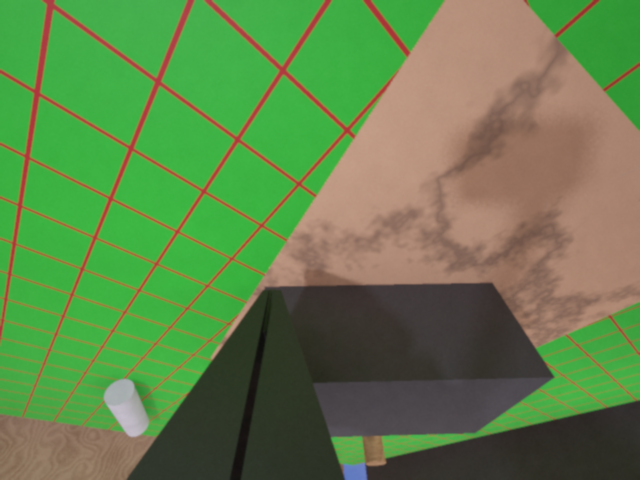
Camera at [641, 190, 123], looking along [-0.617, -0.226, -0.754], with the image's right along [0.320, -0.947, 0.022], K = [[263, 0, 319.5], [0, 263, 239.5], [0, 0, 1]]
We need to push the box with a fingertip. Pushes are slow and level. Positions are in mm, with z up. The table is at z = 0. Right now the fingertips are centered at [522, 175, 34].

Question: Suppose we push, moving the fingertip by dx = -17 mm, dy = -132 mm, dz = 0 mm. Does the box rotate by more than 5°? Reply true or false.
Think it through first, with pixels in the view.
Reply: The push goes from [273, 297] to [455, 345].
In the view, it goes mostly right.
The center of mass is at [376, 364].
The push's line passes above the center of mass.
Pushing right, above the center of mass, turns it clockwise.
Answer: true
